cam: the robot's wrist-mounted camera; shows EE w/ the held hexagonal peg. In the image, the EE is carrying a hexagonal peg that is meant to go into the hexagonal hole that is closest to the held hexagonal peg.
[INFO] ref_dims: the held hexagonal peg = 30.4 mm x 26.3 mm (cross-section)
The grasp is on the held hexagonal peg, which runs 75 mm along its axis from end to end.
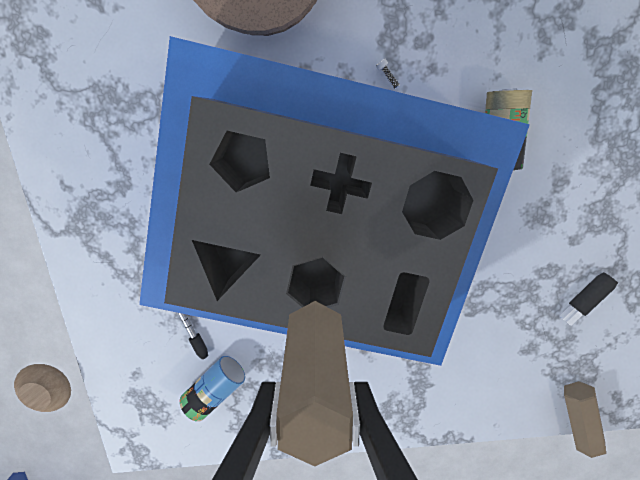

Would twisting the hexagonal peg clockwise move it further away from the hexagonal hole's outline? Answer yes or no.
No

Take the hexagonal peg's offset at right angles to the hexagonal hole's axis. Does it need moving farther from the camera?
No.
